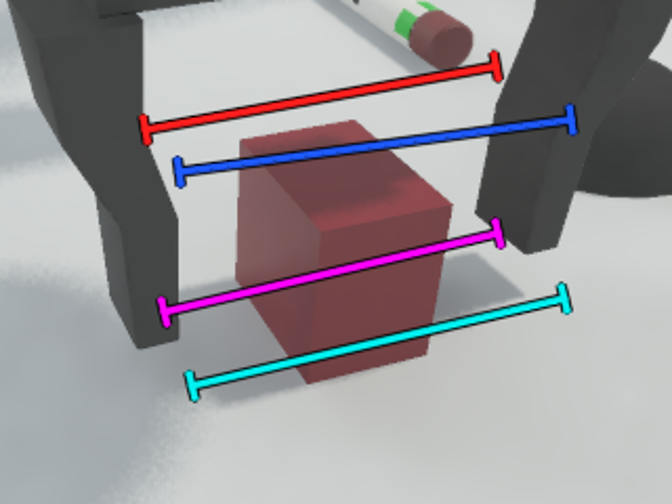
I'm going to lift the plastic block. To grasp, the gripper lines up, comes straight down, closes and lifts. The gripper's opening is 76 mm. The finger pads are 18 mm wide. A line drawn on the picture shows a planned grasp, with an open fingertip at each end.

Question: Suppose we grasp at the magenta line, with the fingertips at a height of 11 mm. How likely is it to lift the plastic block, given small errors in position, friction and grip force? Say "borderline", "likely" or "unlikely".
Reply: likely
